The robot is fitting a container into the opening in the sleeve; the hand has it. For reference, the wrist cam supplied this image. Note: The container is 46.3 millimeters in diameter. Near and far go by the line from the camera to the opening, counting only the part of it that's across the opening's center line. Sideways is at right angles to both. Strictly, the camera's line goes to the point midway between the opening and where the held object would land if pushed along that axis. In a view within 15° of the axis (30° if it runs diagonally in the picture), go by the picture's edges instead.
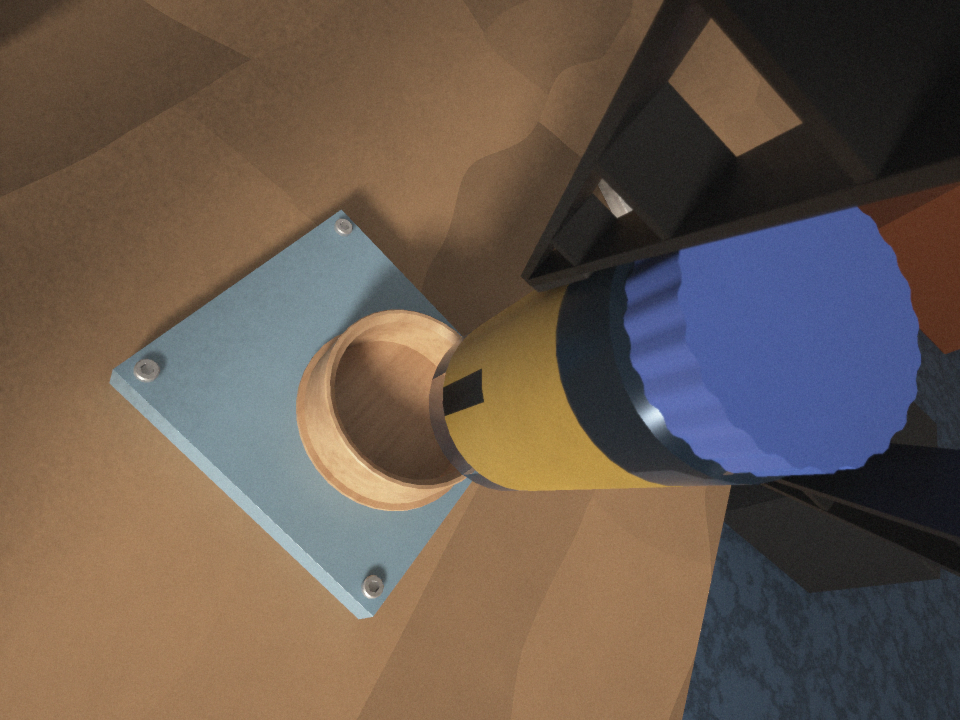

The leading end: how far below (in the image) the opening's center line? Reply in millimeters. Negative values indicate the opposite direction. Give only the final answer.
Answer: 16.6
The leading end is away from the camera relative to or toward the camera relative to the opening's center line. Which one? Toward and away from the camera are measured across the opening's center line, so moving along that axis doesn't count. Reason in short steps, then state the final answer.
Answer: Leading end at (505,407), opening at (417,395)
Gap along the axis ≈ 17.5 mm
Pushed straight in, it lands at (473,425)
Its miss has a component of 30.7 px away from the camera
Scale that way ≈ 2.78 px/mm
Offset = 30.7 / 2.78 = 11.0 mm
=> away
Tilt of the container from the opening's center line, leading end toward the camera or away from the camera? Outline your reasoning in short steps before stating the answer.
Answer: Leading end at (505,407)
50 mm back along its center line: (600,377)
If it were straight, that would be at (628,337)
The difference has a component of 39.7 px toward the camera
At about 3.03 px/mm, that's 39.7 / 3.03 = 13.1 mm
Its rear end leans asin(13.1 / 50) = 15° that way, so its leading end points away from the camera
=> away
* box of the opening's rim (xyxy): [337, 319, 488, 477]
